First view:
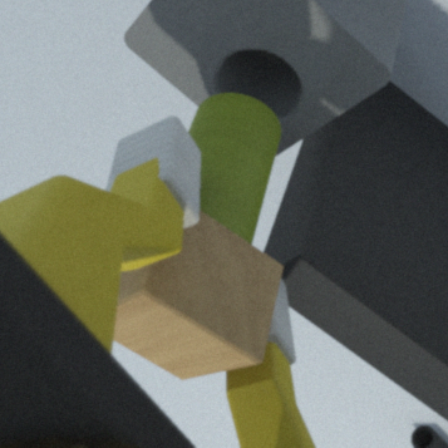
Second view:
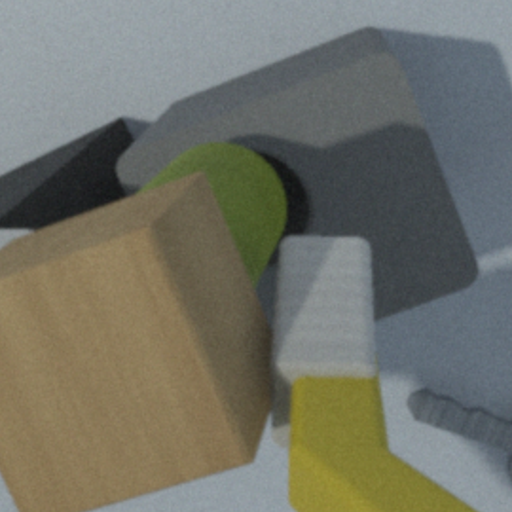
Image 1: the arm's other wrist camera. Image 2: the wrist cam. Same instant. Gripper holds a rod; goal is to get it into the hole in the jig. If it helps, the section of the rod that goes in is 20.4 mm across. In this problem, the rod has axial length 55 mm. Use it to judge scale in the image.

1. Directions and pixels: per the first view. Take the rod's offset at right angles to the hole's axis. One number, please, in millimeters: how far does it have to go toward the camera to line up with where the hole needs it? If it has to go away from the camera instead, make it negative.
+5.0 mm
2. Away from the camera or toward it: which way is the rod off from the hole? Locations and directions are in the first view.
away
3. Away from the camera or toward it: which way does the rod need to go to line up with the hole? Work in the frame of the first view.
toward
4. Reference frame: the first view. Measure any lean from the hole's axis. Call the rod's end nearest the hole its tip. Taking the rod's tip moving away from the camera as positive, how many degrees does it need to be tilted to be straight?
4°
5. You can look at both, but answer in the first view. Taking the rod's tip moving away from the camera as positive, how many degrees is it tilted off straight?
-4°
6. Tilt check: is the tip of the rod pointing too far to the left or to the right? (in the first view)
left
